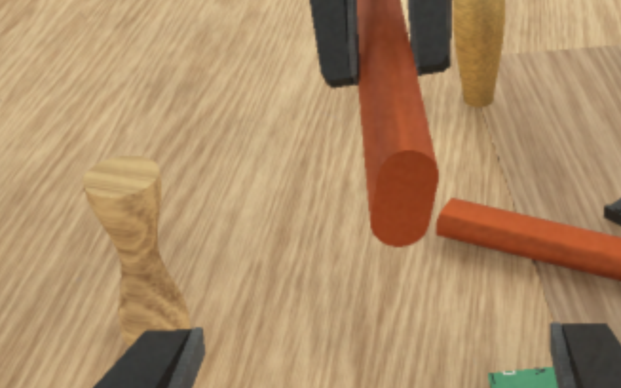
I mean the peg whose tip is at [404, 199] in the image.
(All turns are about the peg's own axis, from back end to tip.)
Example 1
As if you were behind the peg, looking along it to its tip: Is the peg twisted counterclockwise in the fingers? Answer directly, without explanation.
yes
